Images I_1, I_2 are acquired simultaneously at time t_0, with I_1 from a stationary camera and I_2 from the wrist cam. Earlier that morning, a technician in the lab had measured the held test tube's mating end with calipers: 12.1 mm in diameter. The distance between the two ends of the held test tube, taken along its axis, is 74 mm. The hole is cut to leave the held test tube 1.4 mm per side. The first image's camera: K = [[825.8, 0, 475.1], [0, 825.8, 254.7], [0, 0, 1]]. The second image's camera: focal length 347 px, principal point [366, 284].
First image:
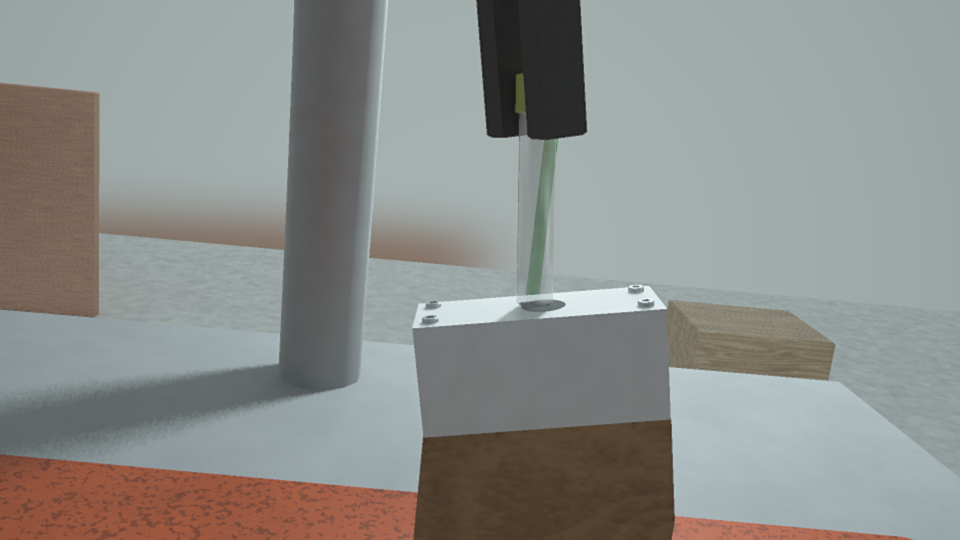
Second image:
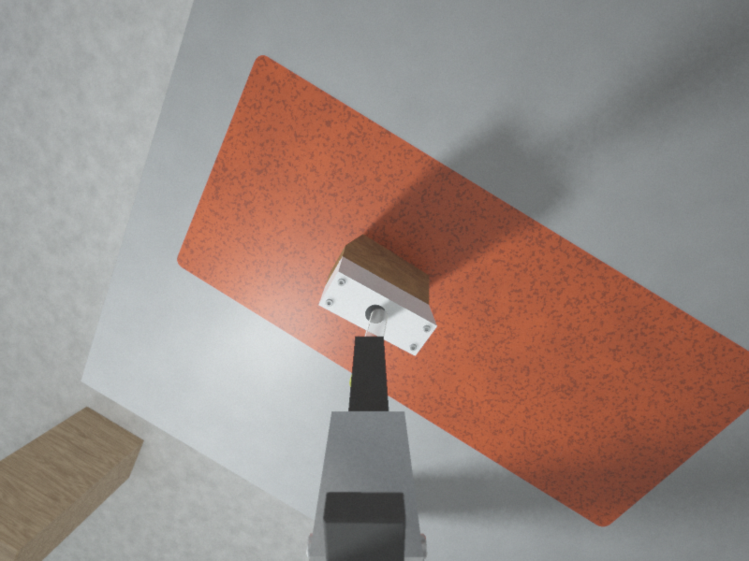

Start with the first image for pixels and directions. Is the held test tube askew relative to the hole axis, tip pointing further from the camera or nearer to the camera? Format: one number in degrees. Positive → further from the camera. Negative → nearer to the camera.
-6

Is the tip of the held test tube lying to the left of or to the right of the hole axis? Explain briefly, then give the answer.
Tip at [534, 304], hole at [543, 305]
Gap along the axis ≈ 0.9 mm
Pushed straight in, it lands at [534, 306]
Its miss has a component of 8.8 px to the left
Scale that way ≈ 3.02 px/mm
Offset = 8.8 / 3.02 = 2.9 mm
Answer: left
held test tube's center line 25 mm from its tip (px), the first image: [535, 228]
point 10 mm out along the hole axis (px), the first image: [541, 276]
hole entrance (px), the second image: [375, 314]
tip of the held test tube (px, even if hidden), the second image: [379, 315]
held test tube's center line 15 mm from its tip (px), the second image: [377, 326]
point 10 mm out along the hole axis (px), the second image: [375, 320]
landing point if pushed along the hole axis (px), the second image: [379, 315]
